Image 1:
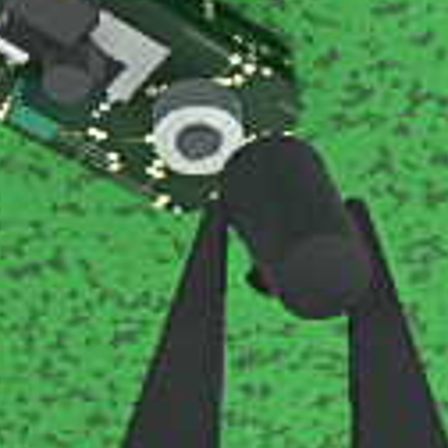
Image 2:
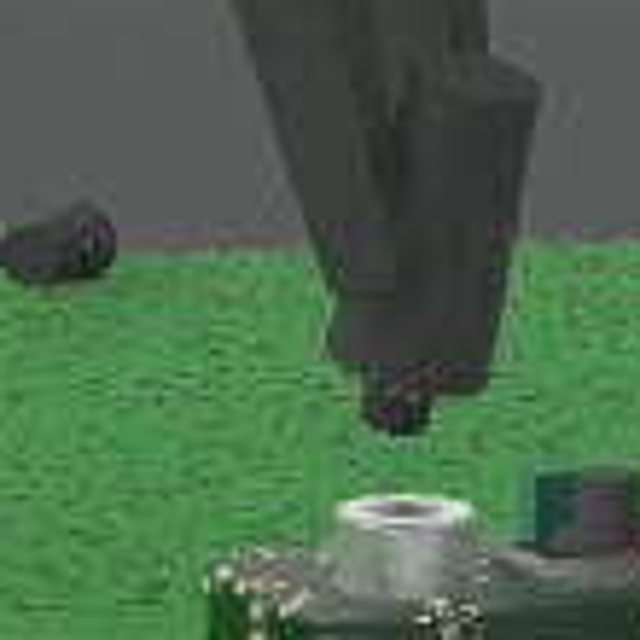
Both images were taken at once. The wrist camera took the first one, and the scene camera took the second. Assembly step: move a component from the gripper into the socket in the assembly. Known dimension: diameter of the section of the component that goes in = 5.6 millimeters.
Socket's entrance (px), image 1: (198, 143)
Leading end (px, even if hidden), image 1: (263, 168)
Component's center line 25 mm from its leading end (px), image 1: (314, 261)
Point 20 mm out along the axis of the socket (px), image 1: (205, 252)
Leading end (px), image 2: (392, 421)
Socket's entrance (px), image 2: (405, 509)
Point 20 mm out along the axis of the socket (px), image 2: (405, 262)
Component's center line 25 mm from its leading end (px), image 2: (465, 122)
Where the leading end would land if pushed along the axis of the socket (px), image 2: (392, 529)
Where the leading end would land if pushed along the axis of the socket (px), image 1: (257, 124)
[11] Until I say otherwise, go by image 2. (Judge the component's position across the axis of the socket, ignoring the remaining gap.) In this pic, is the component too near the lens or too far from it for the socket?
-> Too near
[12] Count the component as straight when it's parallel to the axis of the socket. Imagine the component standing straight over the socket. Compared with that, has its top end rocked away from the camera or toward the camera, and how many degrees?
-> Toward the camera, 14.9 degrees.
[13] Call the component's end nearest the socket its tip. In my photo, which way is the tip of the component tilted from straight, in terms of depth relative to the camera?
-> Away from the camera
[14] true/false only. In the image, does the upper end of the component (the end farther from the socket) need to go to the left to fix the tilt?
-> true
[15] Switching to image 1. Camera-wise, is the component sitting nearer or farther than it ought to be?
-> nearer
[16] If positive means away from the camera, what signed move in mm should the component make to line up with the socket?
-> +2 mm
